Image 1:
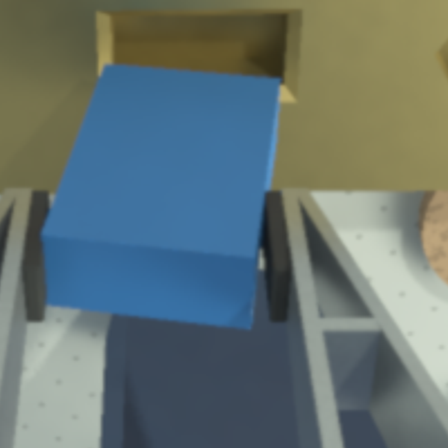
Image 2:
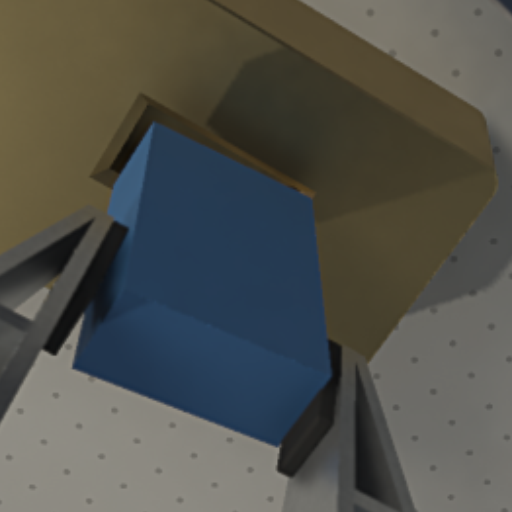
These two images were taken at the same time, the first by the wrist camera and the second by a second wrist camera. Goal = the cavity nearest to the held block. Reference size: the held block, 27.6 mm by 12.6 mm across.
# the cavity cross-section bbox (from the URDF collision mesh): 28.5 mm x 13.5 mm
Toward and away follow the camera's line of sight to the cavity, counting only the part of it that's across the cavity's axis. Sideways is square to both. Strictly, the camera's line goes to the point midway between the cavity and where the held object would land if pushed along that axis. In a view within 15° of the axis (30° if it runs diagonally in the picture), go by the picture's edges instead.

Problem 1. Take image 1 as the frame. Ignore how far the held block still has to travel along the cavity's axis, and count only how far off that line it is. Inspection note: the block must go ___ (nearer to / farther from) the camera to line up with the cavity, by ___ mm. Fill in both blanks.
Nearer to, 3.9 mm

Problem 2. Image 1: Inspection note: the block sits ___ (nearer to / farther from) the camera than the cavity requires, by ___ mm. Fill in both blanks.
Farther from, 3.9 mm

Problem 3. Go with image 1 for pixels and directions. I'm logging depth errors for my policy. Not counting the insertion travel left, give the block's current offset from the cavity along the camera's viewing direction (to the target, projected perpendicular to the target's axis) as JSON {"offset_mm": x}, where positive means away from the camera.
{"offset_mm": 3.9}

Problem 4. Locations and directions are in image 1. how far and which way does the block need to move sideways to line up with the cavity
1.6 mm right

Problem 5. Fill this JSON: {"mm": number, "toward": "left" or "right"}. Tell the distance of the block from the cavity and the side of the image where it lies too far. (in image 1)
{"mm": 1.6, "toward": "left"}

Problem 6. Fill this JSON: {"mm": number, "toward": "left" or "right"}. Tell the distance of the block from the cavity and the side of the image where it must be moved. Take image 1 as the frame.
{"mm": 1.6, "toward": "right"}

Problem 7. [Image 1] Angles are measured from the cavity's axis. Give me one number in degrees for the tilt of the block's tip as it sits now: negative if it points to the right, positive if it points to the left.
-9°

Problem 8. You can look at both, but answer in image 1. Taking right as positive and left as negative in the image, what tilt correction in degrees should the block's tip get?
-9°

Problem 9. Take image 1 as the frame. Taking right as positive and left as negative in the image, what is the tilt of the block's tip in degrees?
9°
